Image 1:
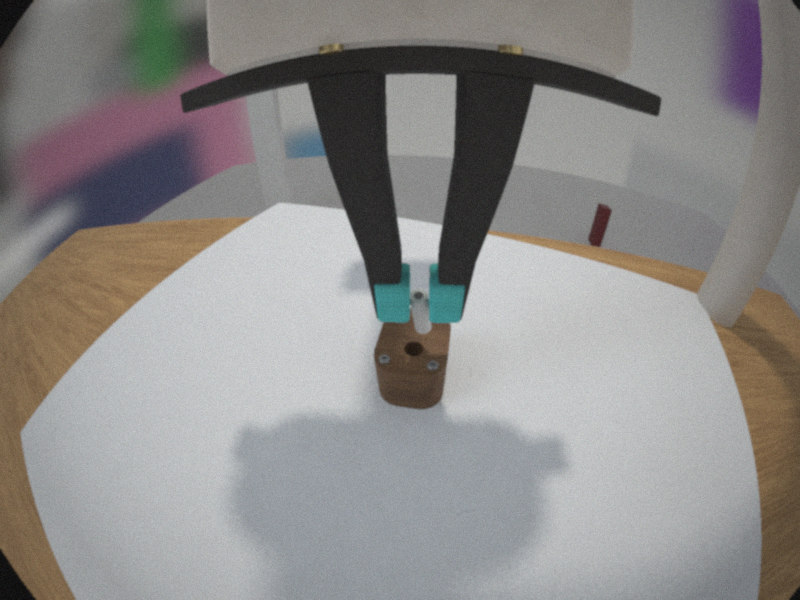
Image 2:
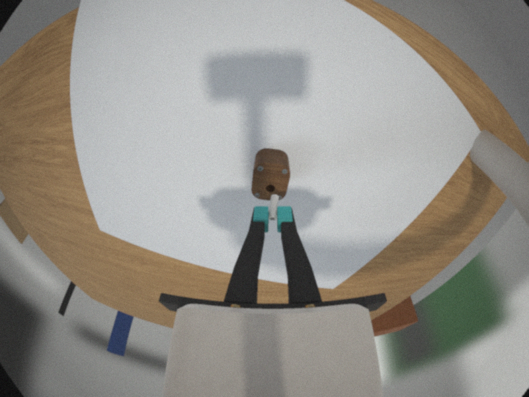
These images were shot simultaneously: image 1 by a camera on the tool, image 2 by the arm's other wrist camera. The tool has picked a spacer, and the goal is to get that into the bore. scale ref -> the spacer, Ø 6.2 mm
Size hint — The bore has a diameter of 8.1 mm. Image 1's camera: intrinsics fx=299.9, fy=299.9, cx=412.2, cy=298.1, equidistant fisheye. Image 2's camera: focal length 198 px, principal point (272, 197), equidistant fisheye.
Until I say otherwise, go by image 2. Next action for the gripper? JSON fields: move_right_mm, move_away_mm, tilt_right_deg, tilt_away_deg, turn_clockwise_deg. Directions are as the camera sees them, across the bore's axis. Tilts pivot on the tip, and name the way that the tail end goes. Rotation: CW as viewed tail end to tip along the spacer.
{"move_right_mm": -3.6, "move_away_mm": 0.9, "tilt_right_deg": 6, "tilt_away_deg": -14, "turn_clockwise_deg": 0}
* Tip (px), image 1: (423, 326)
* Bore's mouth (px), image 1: (413, 348)
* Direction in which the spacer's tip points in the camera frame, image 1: [0.11, 0.59, 0.80]
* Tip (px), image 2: (274, 196)
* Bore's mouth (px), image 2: (270, 188)
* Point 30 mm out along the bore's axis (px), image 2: (270, 213)
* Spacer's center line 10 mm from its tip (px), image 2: (273, 207)
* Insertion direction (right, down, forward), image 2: [0.00, -0.64, 0.76]
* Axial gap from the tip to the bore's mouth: 12 mm
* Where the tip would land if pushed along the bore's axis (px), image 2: (274, 187)
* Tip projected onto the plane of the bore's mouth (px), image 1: (422, 347)
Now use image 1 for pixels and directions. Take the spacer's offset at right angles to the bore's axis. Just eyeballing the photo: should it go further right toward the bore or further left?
It should go further left.
